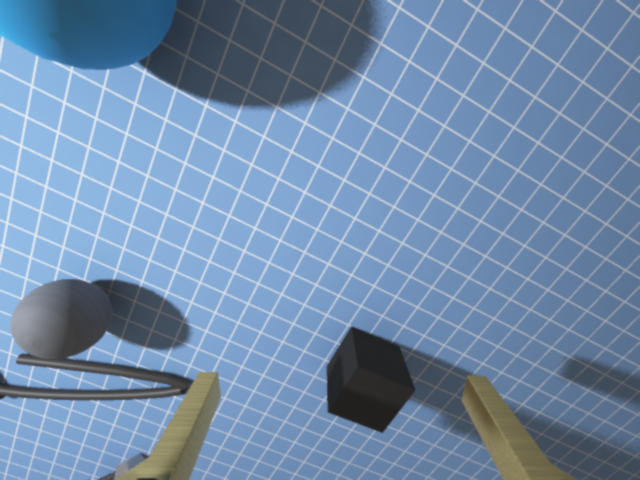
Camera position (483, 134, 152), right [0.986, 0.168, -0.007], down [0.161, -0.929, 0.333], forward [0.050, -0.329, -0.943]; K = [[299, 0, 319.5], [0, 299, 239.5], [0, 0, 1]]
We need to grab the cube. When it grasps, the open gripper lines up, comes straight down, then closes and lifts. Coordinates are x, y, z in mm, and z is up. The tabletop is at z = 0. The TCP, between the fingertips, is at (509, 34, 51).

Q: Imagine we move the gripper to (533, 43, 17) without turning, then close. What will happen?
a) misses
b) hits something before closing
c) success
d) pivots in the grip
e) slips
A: a
